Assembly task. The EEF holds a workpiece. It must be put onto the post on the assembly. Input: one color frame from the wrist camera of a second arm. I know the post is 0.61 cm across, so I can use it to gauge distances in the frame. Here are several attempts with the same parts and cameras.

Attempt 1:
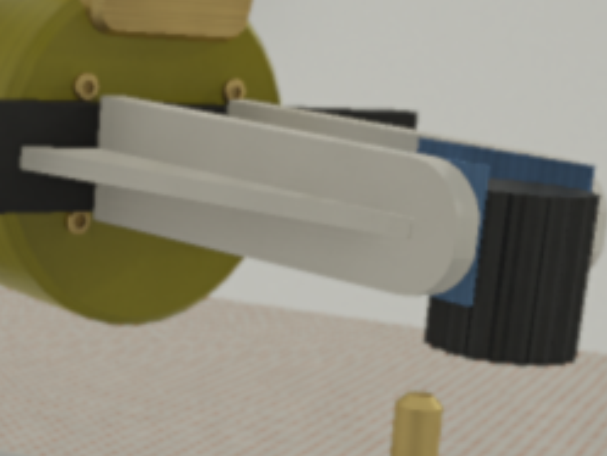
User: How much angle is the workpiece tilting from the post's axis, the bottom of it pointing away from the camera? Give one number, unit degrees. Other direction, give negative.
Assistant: 0.3
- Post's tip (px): (420, 393)
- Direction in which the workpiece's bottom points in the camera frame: [-0.08, 0.97, 0.23]

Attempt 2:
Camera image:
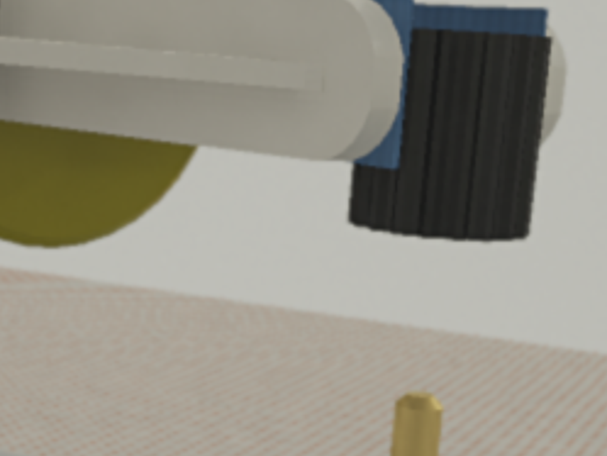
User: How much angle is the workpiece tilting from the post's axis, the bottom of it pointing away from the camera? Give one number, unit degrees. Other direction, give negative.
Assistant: 0.0
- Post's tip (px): (420, 393)
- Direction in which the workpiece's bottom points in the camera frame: [-0.06, 0.97, 0.22]
